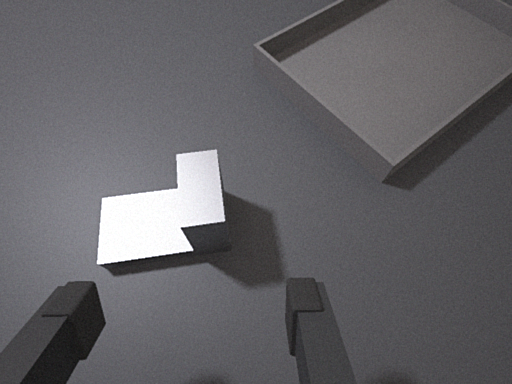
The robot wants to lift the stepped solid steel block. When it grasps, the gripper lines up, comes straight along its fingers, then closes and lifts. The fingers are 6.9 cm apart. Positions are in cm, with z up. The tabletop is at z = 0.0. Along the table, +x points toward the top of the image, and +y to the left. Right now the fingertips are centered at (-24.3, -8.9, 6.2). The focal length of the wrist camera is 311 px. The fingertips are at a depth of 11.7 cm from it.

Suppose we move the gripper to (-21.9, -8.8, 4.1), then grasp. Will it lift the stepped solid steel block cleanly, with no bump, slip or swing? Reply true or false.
false

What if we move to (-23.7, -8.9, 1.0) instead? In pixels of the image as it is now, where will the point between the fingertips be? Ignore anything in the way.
(211, 303)

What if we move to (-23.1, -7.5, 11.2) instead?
(109, 221)

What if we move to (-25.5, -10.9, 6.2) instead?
(246, 337)

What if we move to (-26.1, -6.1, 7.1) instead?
(97, 356)

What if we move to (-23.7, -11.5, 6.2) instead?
(262, 286)

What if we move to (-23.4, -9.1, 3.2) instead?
(210, 291)

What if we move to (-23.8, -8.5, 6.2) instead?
(183, 287)
